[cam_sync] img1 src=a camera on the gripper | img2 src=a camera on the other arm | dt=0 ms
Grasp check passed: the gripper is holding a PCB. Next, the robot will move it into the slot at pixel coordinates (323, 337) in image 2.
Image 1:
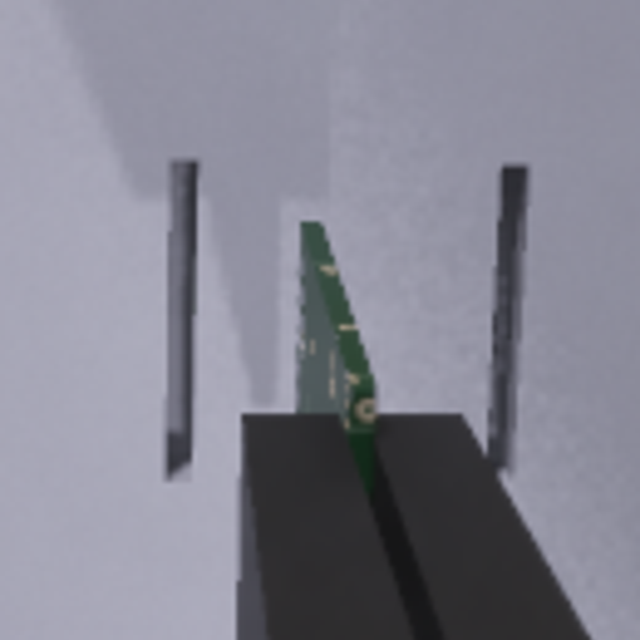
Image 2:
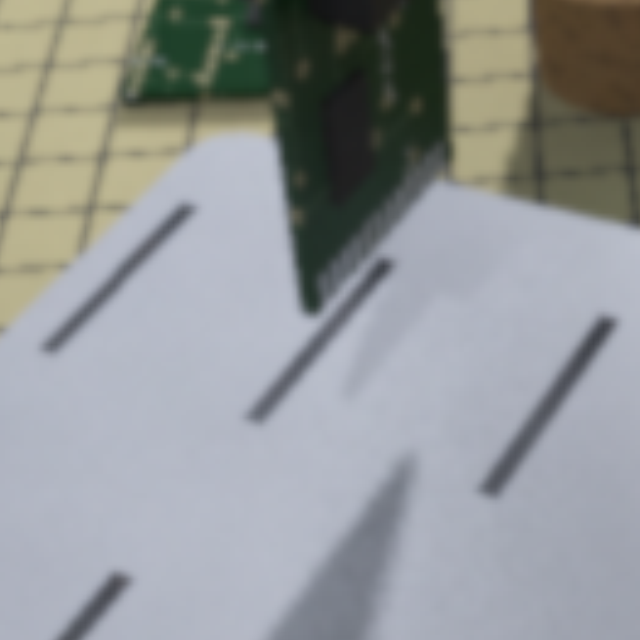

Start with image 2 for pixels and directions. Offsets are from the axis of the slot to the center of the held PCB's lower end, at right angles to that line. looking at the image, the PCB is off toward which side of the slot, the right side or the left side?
the right side
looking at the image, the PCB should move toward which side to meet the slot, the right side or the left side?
the left side
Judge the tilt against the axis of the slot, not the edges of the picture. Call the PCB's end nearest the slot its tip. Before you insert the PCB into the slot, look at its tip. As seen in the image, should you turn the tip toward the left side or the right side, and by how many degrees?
The right side, 2 degrees
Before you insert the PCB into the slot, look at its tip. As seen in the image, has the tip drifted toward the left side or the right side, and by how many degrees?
The left side, 2 degrees
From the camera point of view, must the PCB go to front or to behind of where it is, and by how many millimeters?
To behind, 5.4 mm
